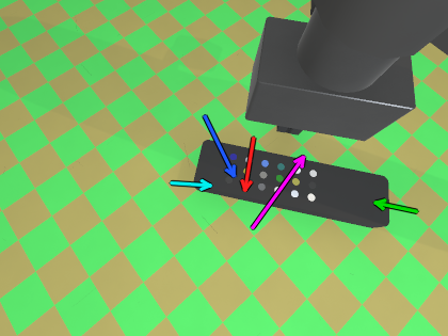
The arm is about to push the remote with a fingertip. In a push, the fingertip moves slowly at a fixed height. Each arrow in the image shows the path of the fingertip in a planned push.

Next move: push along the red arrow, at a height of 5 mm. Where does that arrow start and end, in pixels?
From (253, 138) to (245, 189)

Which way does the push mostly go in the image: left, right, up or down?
down

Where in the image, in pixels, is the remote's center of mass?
(288, 183)

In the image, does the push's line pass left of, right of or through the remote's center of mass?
Left of it

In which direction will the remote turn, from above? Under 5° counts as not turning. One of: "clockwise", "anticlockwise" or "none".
anticlockwise
